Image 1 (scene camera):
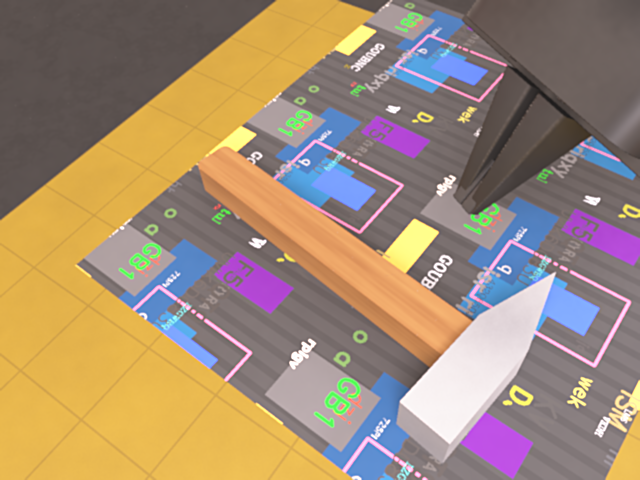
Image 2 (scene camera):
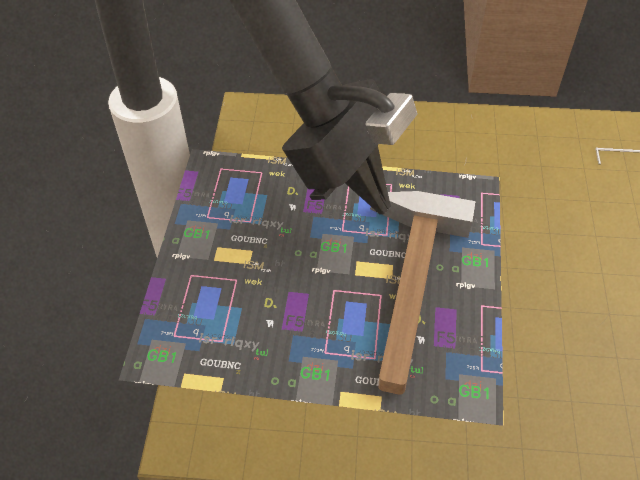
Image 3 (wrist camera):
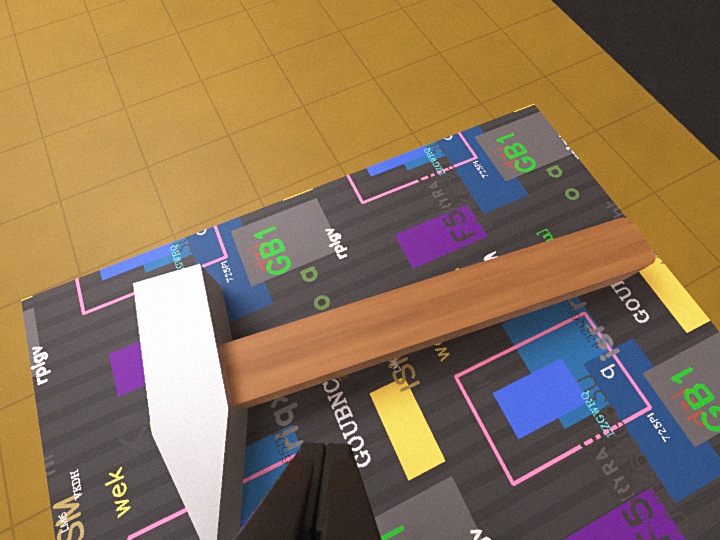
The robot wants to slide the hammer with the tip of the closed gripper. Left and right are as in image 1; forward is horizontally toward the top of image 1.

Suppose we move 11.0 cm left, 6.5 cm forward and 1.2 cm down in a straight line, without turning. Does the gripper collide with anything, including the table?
No.
